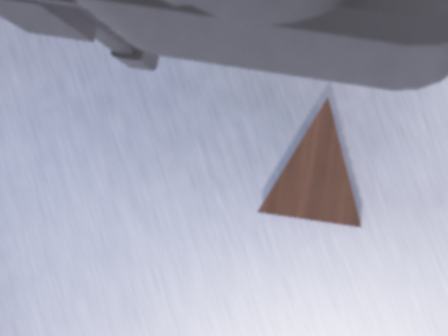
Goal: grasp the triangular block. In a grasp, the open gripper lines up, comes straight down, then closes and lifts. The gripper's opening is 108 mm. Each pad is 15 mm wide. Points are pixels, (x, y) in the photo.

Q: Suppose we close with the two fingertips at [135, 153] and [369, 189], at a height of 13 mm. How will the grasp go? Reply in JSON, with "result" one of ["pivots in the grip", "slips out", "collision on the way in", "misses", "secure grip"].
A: {"result": "secure grip"}
